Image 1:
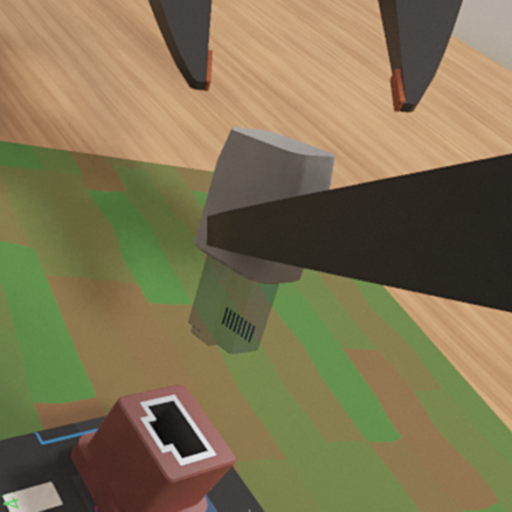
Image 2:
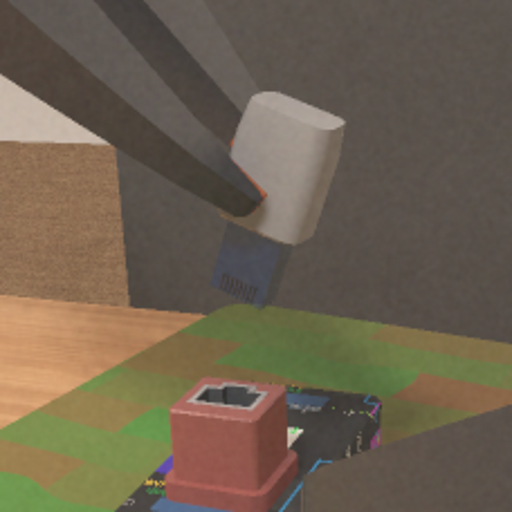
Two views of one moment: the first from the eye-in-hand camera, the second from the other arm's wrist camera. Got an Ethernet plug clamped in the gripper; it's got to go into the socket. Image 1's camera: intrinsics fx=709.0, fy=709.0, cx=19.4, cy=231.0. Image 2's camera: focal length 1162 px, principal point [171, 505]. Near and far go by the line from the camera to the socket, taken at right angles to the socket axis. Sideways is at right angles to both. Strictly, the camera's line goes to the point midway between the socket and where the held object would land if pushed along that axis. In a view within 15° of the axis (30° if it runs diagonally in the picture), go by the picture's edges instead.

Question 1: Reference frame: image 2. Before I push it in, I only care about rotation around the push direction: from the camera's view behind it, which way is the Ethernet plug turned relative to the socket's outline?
Clockwise

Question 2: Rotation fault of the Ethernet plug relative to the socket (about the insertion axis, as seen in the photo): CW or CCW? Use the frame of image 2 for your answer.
CW

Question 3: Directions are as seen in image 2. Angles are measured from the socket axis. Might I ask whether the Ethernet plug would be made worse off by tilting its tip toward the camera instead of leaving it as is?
No

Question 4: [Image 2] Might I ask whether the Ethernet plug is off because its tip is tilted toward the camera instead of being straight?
No

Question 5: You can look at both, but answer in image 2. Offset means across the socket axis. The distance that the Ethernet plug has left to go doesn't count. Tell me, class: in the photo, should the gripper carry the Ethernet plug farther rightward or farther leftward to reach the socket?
It should carry it farther leftward.

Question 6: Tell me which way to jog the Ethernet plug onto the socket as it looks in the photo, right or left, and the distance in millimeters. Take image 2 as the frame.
Left, 3.8 millimeters

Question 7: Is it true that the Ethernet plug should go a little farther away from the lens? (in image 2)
Yes

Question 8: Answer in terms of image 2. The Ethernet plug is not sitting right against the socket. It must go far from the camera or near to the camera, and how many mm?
Far from the camera, by 1.6 mm.

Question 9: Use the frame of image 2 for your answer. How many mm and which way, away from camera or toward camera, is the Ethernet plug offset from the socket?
1.6 mm toward the camera.

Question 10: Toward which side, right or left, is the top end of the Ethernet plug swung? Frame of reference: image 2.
right

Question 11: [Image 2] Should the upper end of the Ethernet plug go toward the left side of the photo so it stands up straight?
Yes

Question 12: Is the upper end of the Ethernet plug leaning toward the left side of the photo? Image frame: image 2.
No
